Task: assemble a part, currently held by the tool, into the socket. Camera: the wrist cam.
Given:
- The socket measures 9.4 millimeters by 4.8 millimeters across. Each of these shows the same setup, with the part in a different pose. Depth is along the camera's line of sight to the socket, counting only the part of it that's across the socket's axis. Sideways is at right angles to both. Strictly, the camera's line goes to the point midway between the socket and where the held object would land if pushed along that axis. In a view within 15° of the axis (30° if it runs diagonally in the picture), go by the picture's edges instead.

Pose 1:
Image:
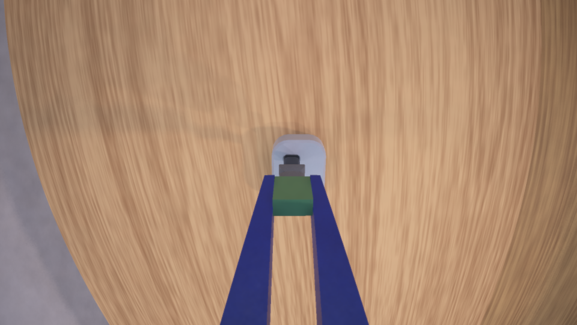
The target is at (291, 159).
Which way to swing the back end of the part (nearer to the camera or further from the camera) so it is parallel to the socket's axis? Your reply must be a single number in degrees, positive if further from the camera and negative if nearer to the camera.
0
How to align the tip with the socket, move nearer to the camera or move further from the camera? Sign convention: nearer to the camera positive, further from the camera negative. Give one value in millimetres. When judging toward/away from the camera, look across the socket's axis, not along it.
0.0
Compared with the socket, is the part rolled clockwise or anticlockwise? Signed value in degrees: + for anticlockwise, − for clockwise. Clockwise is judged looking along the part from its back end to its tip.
0
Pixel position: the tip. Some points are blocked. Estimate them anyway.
(291, 159)
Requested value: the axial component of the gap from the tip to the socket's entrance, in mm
1.3

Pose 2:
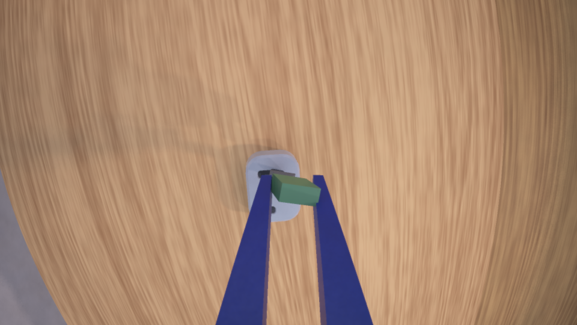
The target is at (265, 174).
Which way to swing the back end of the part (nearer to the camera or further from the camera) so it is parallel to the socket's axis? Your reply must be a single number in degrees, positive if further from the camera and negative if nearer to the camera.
6
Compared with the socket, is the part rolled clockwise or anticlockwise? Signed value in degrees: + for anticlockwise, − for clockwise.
-14
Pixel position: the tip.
(276, 172)
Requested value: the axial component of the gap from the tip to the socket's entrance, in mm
0.6

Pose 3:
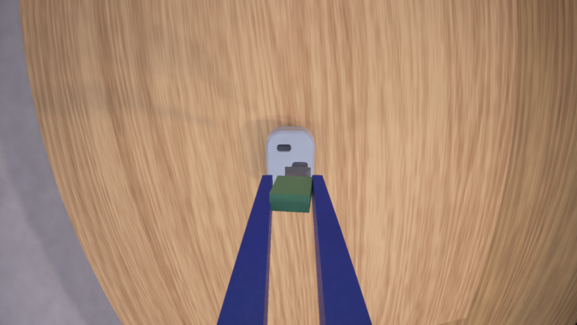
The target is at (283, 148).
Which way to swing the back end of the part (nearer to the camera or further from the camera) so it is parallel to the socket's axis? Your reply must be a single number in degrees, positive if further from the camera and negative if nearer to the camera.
5
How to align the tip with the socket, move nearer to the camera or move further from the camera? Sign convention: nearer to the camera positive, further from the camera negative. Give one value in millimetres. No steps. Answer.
1.9
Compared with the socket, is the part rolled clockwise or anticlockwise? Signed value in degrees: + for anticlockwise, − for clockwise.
0
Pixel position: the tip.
(300, 164)
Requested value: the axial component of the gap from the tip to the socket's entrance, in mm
25.0

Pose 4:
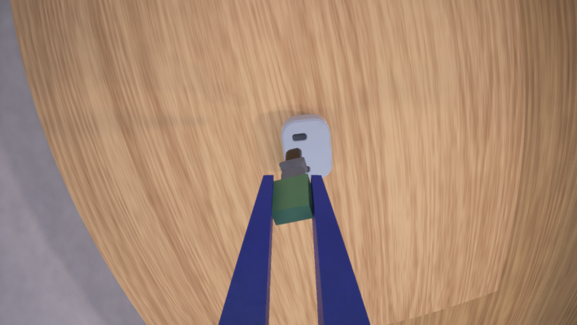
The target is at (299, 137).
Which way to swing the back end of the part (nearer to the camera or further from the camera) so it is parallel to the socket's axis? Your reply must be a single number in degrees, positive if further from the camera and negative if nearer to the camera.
-8
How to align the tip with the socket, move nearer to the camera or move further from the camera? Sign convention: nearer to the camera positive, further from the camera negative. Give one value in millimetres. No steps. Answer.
0.1
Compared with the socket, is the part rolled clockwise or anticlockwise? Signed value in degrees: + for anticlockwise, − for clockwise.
9
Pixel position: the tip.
(293, 151)
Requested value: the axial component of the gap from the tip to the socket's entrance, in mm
24.1

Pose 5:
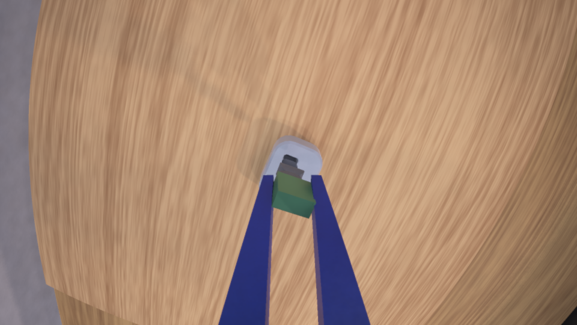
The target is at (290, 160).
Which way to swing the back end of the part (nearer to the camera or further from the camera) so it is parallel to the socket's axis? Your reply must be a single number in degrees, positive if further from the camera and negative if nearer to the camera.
3
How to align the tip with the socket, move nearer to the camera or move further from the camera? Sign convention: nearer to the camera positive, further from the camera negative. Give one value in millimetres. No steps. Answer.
-1.5
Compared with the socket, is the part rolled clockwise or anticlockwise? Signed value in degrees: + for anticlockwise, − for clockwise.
3
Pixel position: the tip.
(289, 162)
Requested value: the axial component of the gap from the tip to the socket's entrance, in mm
8.3

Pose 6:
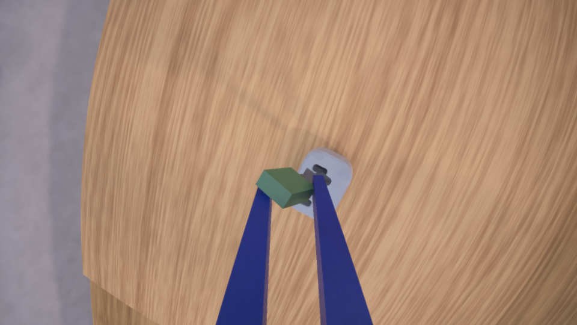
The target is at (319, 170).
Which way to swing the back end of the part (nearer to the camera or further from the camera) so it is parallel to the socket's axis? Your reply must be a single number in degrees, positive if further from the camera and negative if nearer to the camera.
3
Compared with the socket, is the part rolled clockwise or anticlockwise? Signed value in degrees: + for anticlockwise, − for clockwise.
-6
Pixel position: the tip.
(326, 178)
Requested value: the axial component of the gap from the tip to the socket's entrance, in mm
10.8

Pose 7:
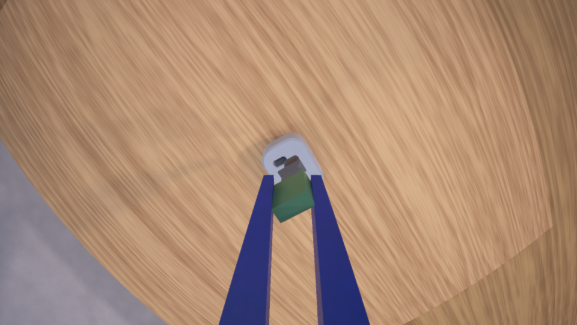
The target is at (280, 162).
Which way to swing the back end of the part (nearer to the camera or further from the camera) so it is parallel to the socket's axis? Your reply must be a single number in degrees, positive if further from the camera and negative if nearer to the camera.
0
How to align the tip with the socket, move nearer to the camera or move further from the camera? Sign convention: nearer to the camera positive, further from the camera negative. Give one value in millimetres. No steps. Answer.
-9.8
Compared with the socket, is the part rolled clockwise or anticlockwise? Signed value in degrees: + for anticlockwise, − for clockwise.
1
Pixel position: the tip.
(291, 159)
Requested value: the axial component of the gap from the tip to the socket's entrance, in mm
20.9

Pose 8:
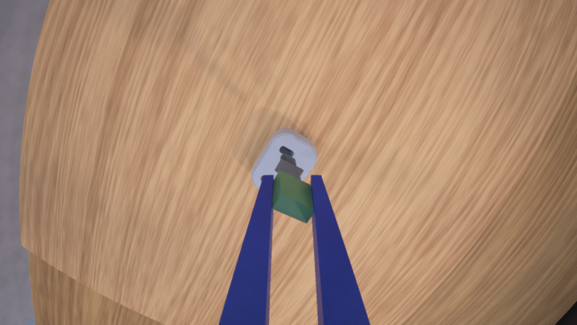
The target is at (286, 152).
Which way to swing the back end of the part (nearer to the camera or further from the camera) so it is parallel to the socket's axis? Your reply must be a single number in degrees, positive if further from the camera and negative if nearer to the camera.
-2
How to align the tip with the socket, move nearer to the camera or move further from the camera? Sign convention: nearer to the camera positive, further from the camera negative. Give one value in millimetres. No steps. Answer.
-1.2
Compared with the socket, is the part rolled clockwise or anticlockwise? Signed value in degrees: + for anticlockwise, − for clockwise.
3
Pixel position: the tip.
(287, 158)
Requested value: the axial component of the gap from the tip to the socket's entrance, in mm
13.5
